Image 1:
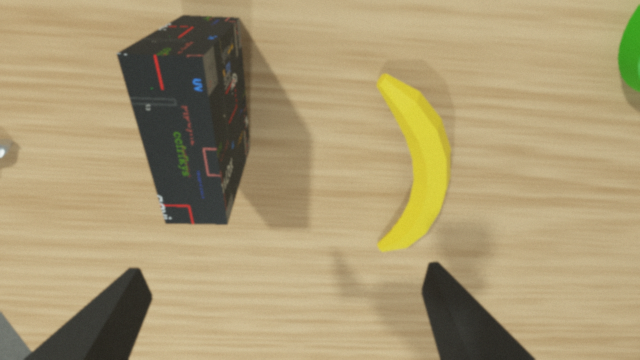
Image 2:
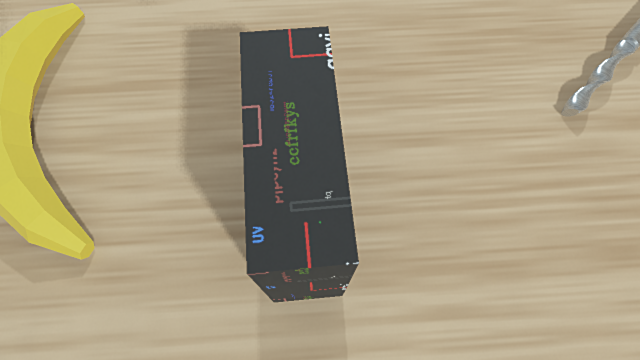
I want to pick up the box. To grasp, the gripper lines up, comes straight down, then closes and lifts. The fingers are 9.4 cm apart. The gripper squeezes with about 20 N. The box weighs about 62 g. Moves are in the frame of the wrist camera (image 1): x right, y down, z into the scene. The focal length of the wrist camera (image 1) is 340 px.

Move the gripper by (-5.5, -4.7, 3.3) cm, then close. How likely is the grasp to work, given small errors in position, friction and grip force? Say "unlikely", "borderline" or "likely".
unlikely

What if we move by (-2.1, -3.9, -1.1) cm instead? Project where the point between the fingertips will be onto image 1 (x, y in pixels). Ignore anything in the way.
(215, 163)

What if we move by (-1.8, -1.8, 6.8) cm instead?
(266, 209)

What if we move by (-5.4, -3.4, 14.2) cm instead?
(233, 179)

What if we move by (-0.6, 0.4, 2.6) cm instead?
(279, 270)

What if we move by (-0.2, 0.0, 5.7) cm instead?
(294, 245)

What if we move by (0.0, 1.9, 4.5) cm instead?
(295, 292)

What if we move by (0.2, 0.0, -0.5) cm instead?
(291, 284)
